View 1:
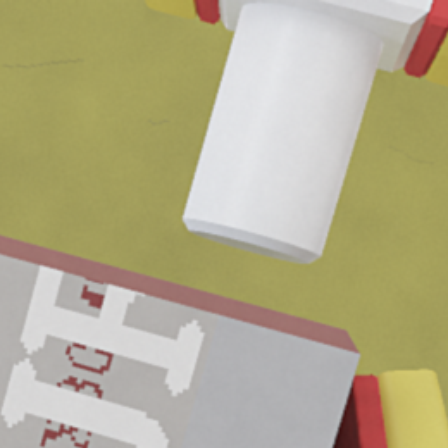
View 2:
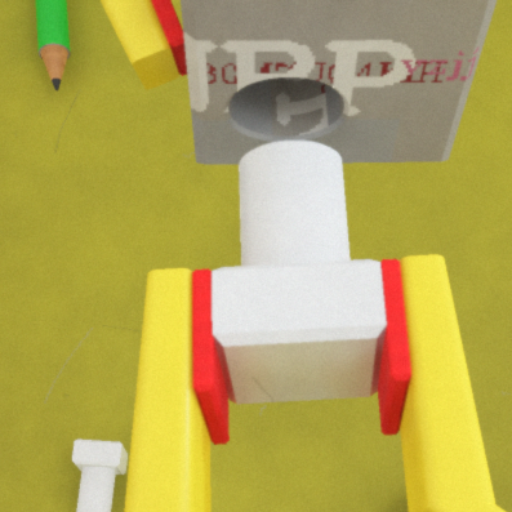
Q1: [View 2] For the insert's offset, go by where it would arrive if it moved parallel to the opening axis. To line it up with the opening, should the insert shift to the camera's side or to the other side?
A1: the camera's side
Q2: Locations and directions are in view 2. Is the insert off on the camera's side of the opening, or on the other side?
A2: the other side
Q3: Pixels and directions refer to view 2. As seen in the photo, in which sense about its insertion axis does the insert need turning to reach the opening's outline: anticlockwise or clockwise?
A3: clockwise
